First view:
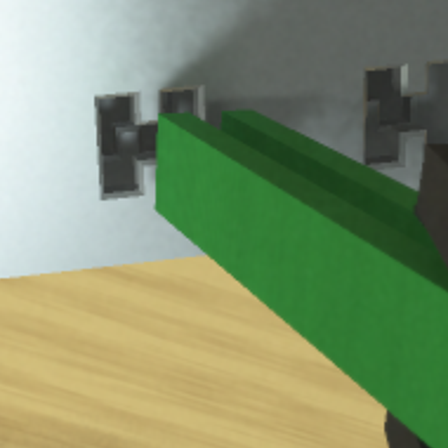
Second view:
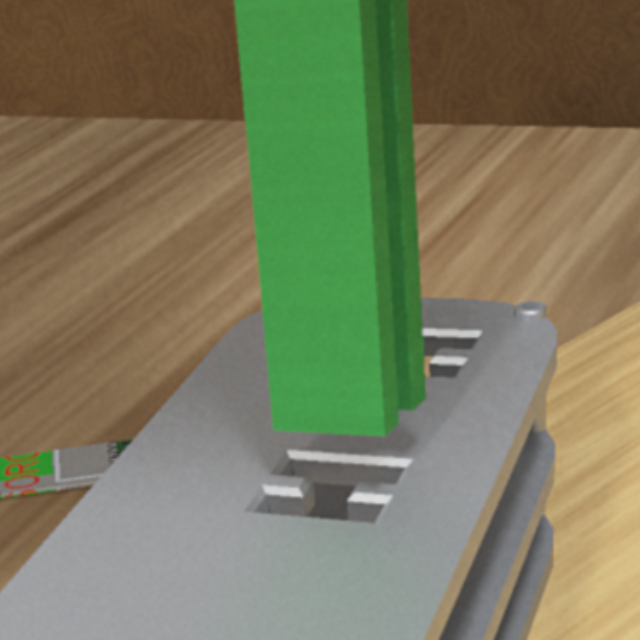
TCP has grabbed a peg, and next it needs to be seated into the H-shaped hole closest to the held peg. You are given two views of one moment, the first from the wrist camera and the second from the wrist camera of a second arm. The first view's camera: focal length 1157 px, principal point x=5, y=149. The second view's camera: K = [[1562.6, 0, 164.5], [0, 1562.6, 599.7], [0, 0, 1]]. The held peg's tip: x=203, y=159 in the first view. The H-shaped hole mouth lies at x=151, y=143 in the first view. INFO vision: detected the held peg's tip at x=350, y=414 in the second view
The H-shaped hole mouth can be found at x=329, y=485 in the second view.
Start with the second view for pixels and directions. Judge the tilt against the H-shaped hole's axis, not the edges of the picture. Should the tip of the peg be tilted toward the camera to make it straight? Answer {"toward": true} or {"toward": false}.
{"toward": false}

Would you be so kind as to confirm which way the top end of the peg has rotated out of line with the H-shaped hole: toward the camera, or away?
Away

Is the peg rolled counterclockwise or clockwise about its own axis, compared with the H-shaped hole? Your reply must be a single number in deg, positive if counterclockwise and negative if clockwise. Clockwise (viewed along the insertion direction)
-5

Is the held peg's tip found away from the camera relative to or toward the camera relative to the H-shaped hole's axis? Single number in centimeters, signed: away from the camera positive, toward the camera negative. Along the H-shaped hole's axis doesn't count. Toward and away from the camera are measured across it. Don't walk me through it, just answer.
+0.6

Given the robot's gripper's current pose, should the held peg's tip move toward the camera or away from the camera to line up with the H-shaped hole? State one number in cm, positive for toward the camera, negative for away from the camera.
+0.6

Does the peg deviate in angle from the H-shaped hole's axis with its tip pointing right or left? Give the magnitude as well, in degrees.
right, 1 degree

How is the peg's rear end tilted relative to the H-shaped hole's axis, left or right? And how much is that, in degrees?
left, 1 degree

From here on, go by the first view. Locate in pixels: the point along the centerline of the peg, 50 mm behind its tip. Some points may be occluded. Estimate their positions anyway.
x=379, y=275

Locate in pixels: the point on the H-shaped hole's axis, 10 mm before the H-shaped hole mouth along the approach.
x=166, y=163

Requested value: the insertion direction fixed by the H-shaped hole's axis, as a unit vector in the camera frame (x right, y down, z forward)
[-0.09, -0.30, 0.95]

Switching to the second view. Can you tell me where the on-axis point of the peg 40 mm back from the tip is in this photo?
x=327, y=74

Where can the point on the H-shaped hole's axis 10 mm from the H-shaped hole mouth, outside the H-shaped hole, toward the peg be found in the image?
x=324, y=410

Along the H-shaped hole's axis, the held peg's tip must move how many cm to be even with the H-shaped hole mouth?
0.7 cm

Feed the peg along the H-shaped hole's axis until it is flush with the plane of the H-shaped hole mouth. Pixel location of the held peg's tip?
x=353, y=462

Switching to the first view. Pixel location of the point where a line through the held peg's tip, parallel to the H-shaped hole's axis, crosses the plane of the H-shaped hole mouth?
x=192, y=146

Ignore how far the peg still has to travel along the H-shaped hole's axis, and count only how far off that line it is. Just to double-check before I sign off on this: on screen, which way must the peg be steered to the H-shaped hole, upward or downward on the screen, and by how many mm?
Upward, 1 mm

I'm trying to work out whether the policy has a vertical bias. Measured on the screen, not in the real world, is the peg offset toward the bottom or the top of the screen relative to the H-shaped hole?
Bottom
